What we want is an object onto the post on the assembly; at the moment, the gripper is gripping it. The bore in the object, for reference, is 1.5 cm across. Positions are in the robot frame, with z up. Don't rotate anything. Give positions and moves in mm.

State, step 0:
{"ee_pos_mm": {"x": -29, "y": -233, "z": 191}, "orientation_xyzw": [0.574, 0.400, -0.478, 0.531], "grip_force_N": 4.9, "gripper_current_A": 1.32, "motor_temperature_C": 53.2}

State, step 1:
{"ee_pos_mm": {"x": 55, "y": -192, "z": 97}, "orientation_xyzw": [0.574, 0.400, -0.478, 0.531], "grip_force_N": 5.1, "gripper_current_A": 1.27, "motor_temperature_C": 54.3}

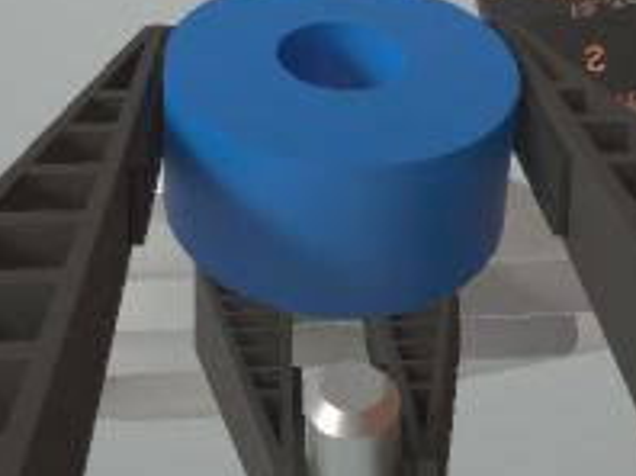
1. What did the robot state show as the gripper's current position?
{"x": 55, "y": -192, "z": 97}
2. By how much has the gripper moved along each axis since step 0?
{"x": 84, "y": 41, "z": -94}
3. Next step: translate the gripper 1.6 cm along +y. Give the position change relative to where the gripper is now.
{"x": 0, "y": 16, "z": 0}
